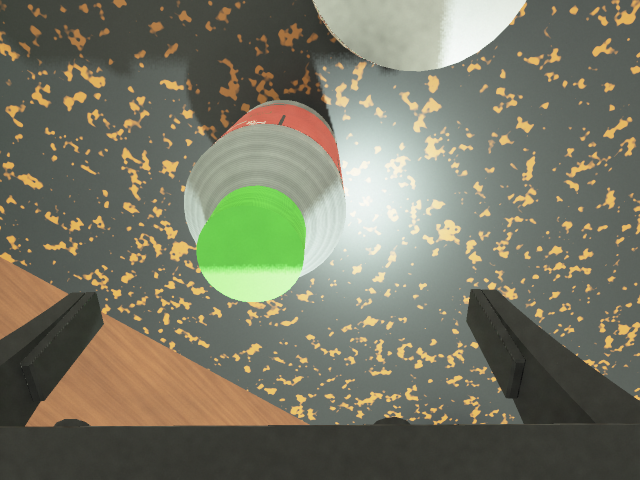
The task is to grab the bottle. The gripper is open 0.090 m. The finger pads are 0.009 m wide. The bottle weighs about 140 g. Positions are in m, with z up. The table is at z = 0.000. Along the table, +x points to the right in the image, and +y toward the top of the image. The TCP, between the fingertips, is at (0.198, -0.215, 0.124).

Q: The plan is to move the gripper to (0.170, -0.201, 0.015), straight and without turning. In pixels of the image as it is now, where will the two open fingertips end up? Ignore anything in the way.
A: (142, 152) and (340, 150)

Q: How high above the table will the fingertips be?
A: 0.015 m

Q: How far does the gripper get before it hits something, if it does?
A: About 0.068 m

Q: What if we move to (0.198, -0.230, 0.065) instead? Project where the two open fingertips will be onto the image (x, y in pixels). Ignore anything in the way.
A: (178, 258) and (416, 256)

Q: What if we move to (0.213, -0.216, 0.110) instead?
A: (179, 283) and (507, 280)

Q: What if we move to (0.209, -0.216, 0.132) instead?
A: (137, 329) and (529, 326)

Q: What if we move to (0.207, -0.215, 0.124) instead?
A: (139, 307) and (506, 304)

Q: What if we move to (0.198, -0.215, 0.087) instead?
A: (151, 246) and (434, 244)

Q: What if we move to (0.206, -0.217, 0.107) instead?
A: (158, 284) and (480, 281)

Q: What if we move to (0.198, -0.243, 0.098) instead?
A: (154, 339) and (432, 337)
